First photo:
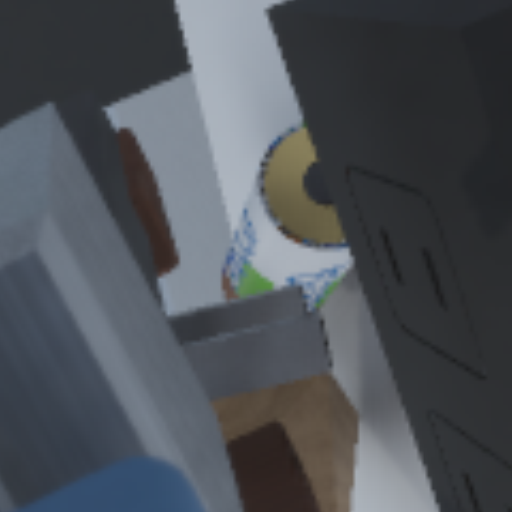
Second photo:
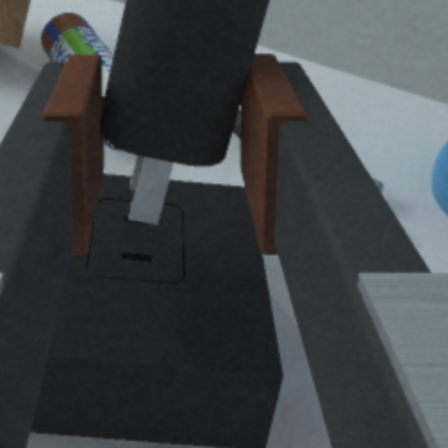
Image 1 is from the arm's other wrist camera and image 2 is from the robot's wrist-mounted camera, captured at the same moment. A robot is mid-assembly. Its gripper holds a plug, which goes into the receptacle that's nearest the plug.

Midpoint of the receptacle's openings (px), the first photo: (412, 267)
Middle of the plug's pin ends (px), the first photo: (317, 324)
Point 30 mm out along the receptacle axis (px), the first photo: (165, 374)
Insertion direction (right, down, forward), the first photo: [0.92, -0.40, 0.04]
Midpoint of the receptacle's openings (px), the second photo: (138, 238)
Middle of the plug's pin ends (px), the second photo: (142, 206)
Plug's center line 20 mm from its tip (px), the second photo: (163, 124)
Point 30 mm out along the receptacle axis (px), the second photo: (150, 129)
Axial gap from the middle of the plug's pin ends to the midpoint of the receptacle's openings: 13.3 mm
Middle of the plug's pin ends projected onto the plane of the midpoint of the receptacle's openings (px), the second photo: (137, 253)
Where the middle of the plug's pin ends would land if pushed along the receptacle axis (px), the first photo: (429, 275)
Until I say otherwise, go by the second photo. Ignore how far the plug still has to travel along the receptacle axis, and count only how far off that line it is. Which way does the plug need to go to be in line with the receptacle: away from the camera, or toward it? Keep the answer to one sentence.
It needs to go away from the camera.
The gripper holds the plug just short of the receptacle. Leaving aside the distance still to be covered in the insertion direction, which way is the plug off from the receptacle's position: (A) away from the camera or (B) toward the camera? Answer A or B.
B
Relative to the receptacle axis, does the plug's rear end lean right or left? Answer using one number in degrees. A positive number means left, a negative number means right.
-7
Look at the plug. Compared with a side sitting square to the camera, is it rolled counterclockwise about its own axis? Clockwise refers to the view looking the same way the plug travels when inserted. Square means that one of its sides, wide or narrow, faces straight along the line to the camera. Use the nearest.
Yes
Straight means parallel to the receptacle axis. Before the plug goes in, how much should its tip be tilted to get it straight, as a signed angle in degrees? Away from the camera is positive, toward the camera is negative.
+9°
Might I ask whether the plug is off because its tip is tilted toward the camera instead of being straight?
Yes
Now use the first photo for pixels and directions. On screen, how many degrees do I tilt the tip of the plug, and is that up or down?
10°, up
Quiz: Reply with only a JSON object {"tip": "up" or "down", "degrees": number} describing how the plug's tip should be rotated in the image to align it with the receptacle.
{"tip": "up", "degrees": 10}
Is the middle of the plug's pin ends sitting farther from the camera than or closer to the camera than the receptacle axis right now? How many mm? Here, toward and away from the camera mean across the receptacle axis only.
4.8 mm closer
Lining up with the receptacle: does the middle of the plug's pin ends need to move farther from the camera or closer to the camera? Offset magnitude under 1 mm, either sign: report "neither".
Farther
